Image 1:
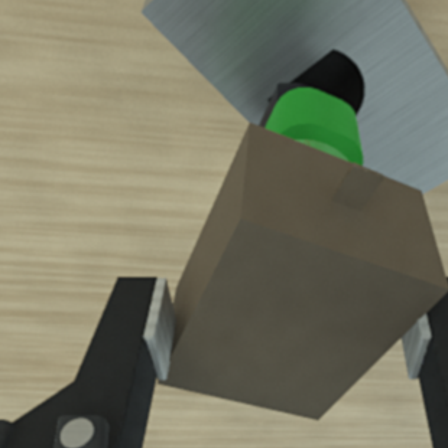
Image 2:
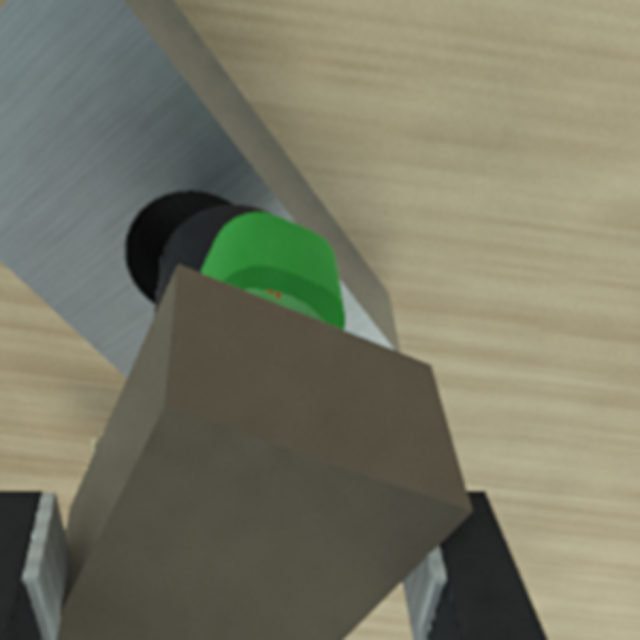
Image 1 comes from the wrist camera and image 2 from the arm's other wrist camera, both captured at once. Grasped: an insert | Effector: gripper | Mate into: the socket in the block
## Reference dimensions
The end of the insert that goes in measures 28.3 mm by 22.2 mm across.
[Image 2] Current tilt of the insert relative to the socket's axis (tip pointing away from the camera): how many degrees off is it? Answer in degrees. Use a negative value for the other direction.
-1
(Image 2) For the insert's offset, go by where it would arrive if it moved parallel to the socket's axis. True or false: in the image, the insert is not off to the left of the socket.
True
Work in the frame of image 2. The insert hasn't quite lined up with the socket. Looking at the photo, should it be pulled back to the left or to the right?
It should be pulled back to the left.
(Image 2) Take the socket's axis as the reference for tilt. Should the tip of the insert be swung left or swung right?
It should be swung right.
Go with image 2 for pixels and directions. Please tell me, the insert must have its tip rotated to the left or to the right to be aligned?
To the right.
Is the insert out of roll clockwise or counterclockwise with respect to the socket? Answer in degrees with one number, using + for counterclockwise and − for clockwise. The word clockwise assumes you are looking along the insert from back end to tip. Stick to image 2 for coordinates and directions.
27
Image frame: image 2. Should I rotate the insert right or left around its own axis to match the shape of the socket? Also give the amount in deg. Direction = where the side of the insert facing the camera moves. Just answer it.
right, 27°
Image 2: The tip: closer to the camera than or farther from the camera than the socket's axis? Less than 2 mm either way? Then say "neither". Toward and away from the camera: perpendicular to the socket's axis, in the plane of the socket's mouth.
closer
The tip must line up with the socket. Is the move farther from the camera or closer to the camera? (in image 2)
farther
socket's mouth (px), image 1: (316, 95)
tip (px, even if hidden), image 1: (287, 127)
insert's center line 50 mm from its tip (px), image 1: (287, 248)
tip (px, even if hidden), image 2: (234, 271)
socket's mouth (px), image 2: (193, 258)
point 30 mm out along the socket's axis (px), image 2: (180, 341)
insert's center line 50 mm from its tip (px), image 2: (234, 450)
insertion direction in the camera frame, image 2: [0.04, -0.71, 0.71]
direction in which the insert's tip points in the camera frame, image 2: [0.00, -0.73, 0.69]
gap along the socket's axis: 11.3 mm
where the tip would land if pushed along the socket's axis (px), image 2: (236, 242)
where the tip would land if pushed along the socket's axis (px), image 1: (286, 106)
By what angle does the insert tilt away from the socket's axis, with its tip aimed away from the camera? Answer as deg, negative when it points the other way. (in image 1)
2
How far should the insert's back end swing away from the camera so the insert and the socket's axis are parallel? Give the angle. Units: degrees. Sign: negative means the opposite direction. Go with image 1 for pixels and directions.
2
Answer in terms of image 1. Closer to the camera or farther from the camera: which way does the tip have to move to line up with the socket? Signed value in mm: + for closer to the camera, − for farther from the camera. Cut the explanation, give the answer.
2.4
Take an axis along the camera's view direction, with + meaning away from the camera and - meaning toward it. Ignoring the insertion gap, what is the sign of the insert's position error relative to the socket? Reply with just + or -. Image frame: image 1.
+
